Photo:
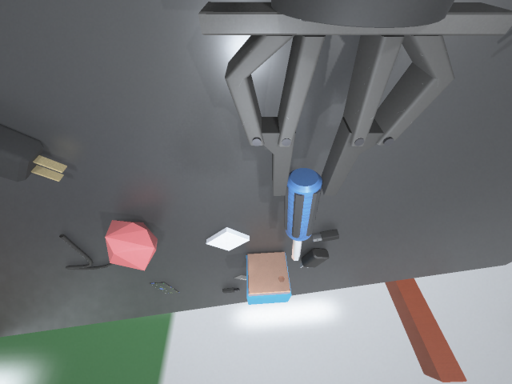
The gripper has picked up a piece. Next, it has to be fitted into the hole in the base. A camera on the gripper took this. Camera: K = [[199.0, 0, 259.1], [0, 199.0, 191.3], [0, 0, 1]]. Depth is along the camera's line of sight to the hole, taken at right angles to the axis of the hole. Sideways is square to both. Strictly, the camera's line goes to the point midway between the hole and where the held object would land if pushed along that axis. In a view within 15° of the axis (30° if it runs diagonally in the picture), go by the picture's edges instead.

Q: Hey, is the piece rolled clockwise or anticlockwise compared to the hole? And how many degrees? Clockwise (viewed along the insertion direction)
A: Can't tell exactly from this view: somewhere between 14 deg clockwise and 22 deg anticlockwise. I'd look again from closer, or from another side.
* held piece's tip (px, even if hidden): (295, 257)

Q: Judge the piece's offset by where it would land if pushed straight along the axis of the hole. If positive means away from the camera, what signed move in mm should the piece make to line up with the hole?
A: -6.5 mm

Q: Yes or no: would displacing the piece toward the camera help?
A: Yes

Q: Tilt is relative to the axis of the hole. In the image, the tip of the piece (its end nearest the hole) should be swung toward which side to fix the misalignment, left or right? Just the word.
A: left

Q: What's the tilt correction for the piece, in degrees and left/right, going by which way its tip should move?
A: 6° left

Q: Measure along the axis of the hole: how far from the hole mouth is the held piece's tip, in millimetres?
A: Hard to tell at this size: about 51 to 84 mm. A closer look would settle it.
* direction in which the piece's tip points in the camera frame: [0.08, 0.68, 0.73]

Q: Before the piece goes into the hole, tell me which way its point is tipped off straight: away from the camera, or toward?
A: Toward

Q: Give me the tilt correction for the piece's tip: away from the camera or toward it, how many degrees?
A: Away from the camera, 2°
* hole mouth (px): (281, 279)
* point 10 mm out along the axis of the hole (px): (282, 277)
